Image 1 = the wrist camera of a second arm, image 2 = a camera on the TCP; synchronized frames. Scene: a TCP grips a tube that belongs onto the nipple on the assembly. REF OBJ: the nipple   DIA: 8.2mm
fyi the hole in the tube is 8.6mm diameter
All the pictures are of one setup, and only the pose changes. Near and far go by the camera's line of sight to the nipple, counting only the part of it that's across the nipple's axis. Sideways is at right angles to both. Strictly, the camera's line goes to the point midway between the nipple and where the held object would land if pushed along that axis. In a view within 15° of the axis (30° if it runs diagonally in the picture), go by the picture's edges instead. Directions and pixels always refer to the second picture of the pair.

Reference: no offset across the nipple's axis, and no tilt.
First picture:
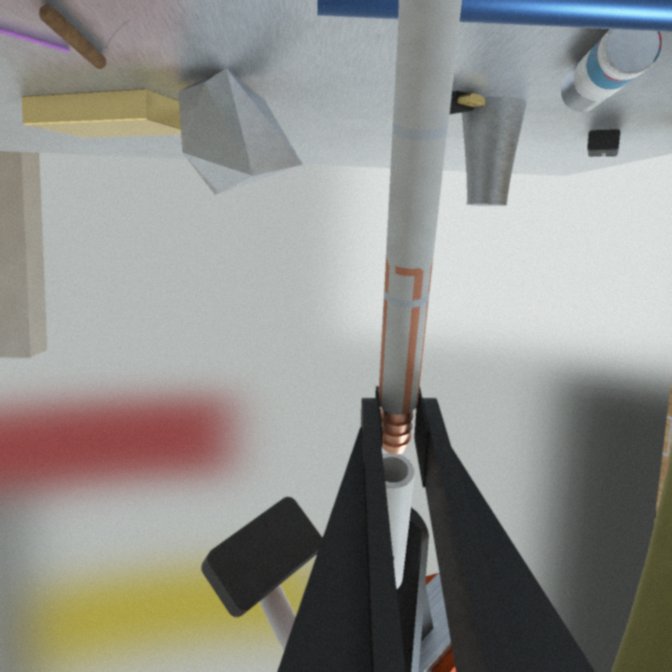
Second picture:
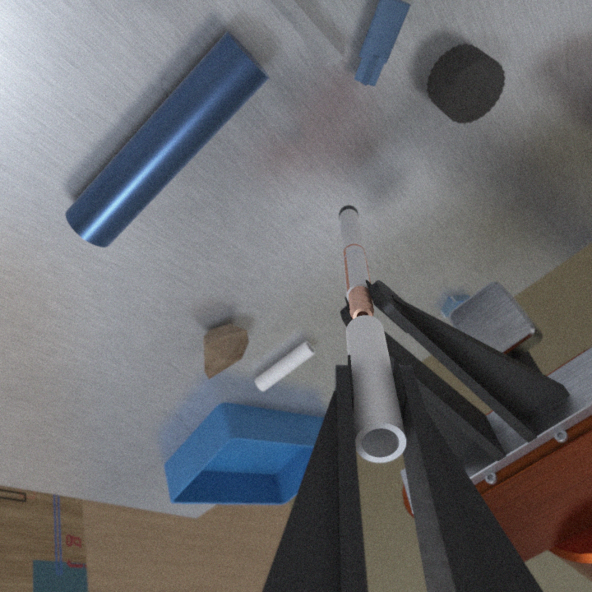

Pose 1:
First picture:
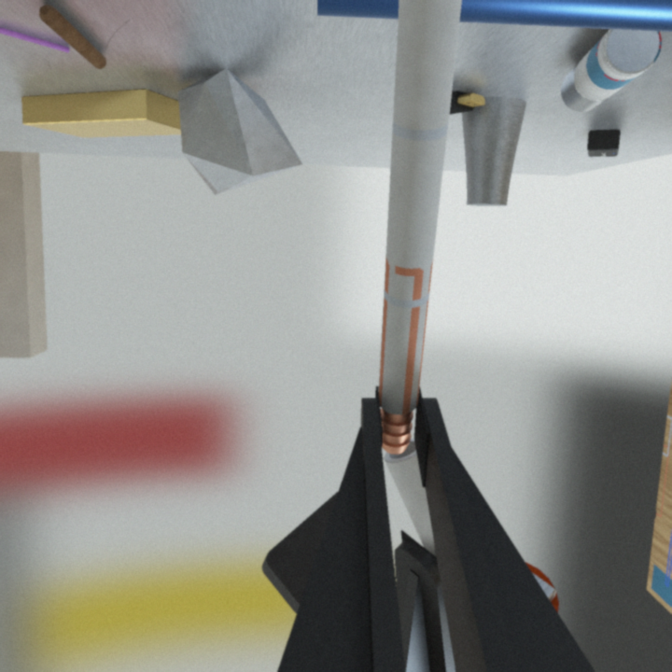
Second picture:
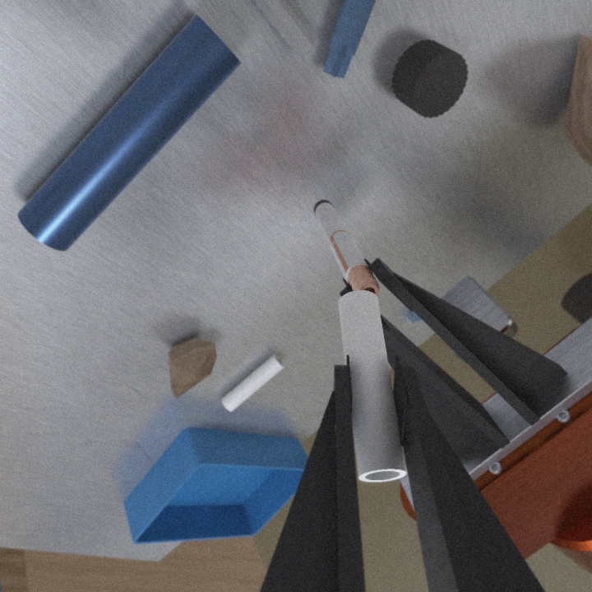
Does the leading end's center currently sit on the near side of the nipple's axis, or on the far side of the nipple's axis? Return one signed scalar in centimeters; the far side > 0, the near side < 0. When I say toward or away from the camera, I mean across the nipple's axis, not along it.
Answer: -0.23

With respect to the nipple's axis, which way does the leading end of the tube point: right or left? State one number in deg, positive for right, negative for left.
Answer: 15
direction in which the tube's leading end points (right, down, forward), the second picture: [-0.06, -0.84, 0.55]
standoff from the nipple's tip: 0.59 cm

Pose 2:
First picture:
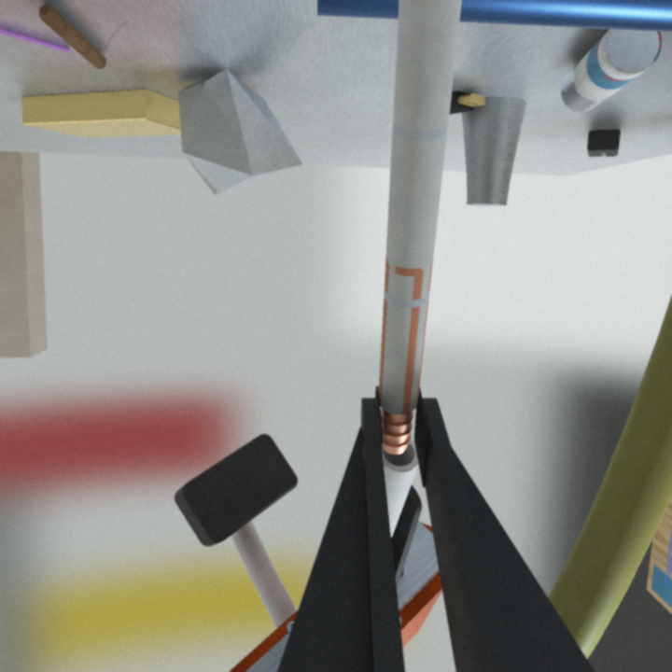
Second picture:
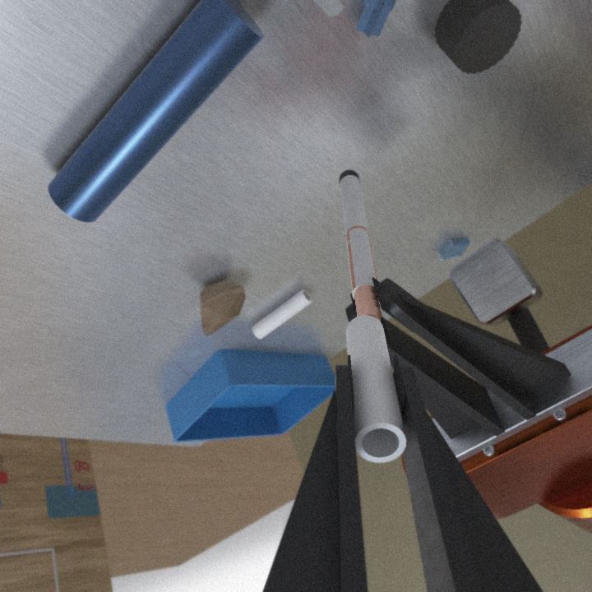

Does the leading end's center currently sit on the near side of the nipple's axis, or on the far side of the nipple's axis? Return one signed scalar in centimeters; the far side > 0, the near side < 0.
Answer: -0.04
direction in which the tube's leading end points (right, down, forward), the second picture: [0.04, -0.44, 0.90]
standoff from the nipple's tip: 0.45 cm

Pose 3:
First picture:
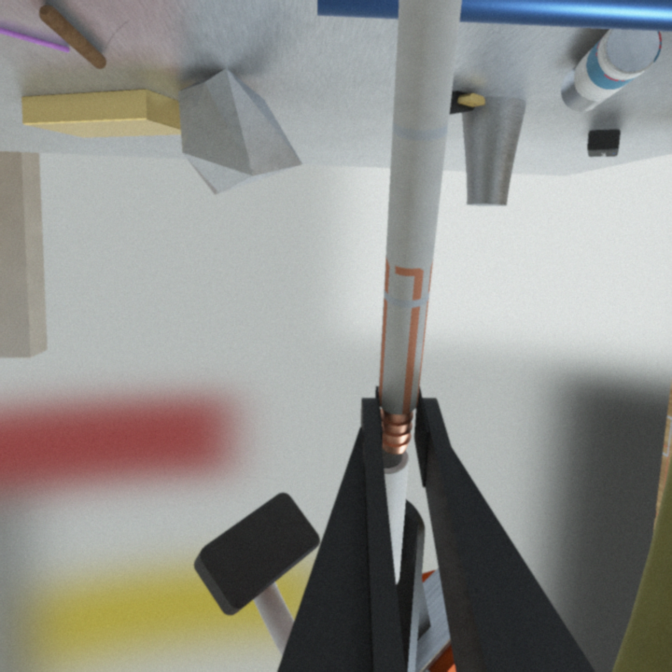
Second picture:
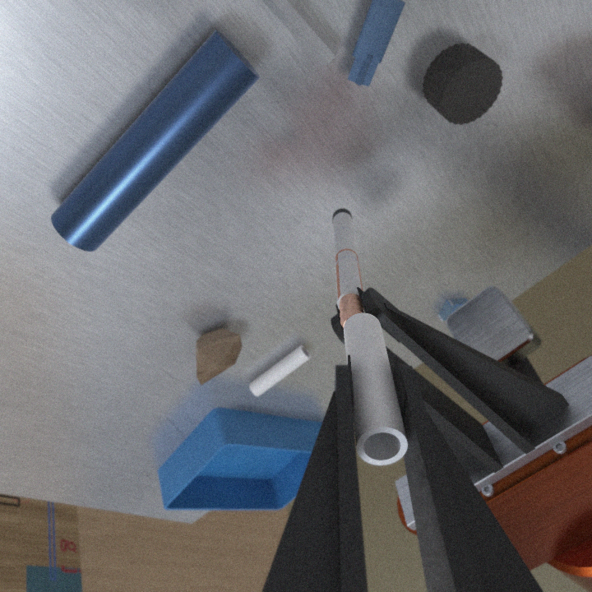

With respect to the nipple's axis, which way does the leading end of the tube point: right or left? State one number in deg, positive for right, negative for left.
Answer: -1
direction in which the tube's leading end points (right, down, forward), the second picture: [0.01, -0.47, 0.88]
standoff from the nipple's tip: 0.24 cm

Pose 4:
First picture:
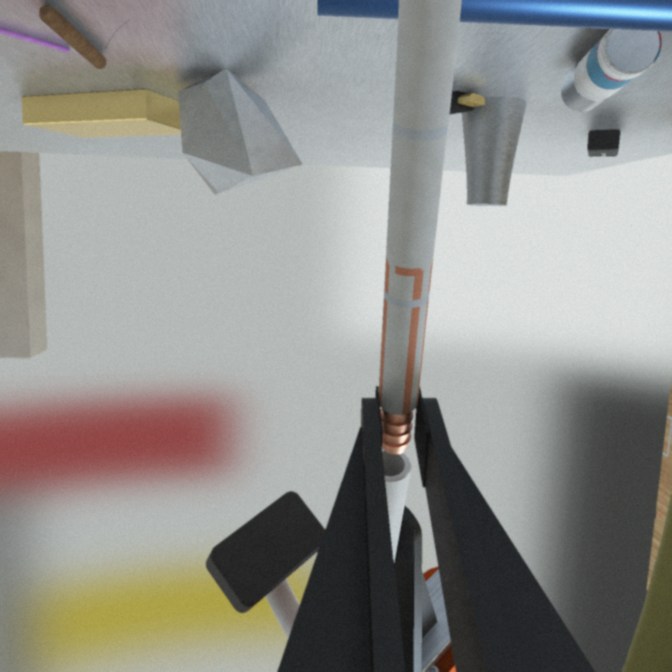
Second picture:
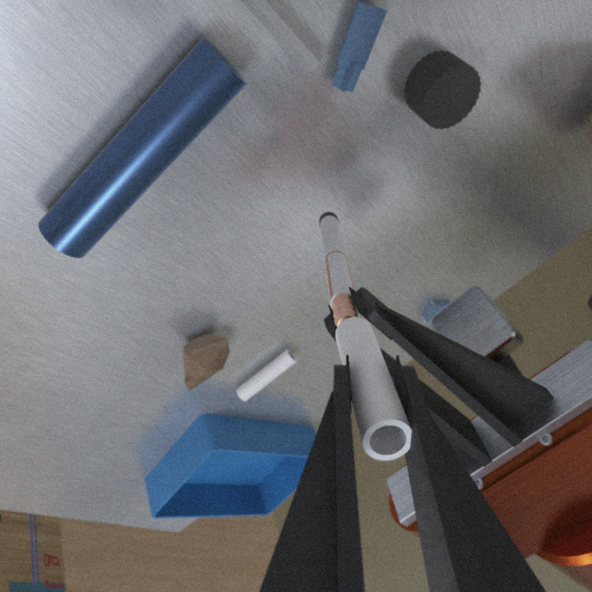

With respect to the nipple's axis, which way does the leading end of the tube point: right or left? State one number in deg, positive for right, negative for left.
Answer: -3
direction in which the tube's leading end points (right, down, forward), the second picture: [-0.06, -0.41, 0.91]
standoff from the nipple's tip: 0.62 cm
